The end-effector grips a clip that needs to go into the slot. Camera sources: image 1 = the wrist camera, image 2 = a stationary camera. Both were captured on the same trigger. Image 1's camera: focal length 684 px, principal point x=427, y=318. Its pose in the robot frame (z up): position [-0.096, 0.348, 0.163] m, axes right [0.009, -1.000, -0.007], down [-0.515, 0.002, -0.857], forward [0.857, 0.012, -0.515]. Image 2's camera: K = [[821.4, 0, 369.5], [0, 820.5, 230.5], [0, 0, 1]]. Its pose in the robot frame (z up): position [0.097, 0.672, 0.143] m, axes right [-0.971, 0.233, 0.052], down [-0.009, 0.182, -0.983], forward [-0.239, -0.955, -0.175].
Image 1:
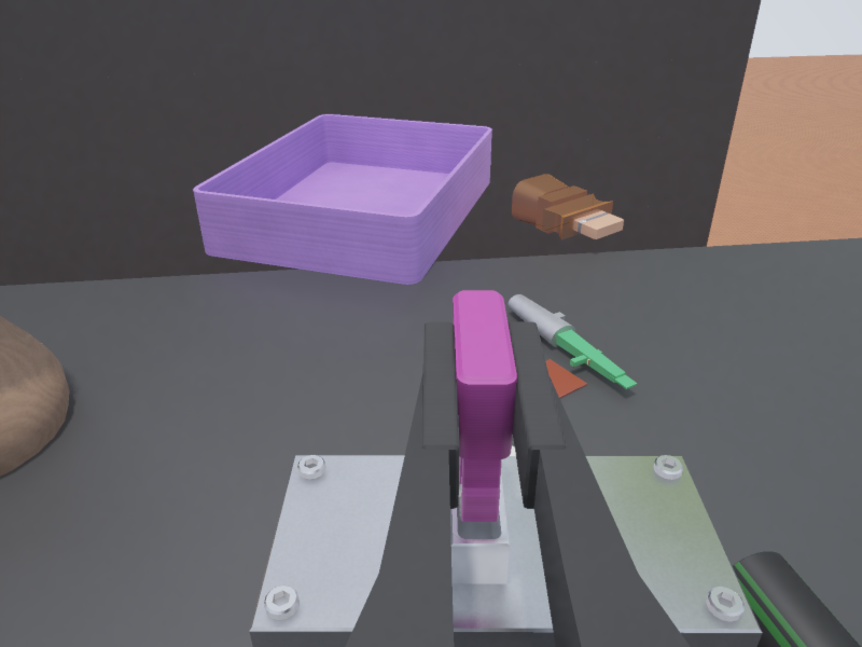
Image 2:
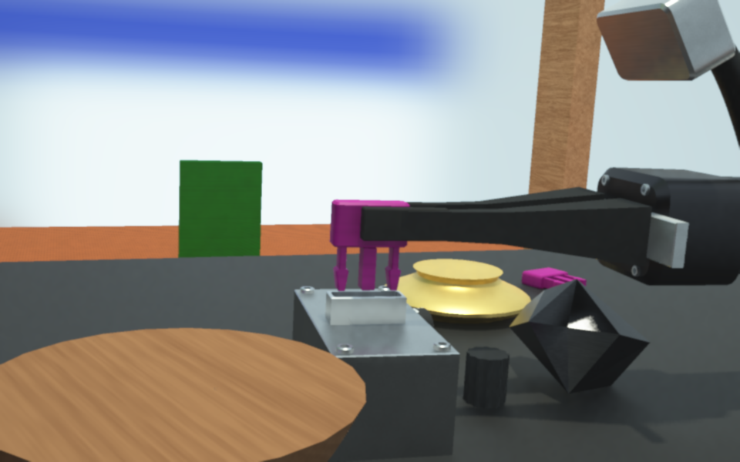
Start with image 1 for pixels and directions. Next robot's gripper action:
It's lined up and straight, so push it straight in.
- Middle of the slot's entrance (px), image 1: x=476, y=485
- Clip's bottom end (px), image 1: x=476, y=476
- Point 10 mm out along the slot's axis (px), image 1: x=477, y=450
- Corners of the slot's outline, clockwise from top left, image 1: x=454, y=439, x=491, y=439, x=502, y=539, x=457, y=539
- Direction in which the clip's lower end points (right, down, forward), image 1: [0.01, 0.86, 0.52]
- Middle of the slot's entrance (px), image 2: x=366, y=294
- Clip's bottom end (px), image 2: x=366, y=288
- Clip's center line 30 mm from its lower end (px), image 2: x=369, y=219
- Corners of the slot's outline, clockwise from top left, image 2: x=330, y=291, x=397, y=291, x=402, y=296, x=334, y=297
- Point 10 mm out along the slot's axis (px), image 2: x=367, y=271
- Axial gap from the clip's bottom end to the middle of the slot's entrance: 0.24 cm
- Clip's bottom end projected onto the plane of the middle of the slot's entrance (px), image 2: x=365, y=294
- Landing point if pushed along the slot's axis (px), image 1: x=476, y=484
